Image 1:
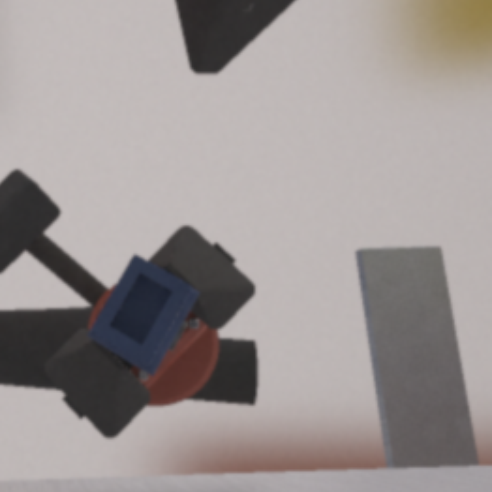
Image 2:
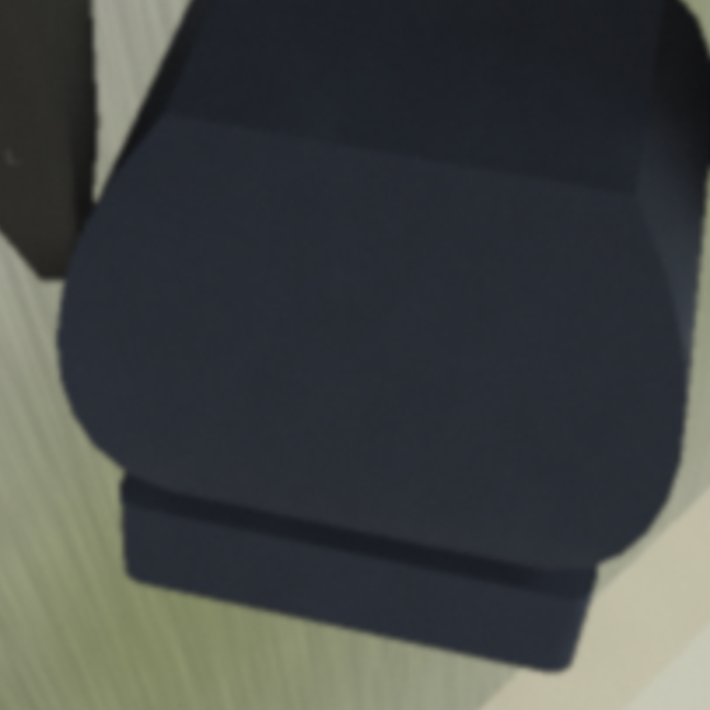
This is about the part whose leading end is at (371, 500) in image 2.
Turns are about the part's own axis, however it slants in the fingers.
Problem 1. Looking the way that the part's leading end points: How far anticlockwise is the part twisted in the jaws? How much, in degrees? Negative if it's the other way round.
-14
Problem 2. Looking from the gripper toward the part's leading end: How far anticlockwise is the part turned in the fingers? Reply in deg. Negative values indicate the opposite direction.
-14
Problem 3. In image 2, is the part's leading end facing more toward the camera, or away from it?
away
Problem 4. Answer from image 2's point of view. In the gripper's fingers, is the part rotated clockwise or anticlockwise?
clockwise
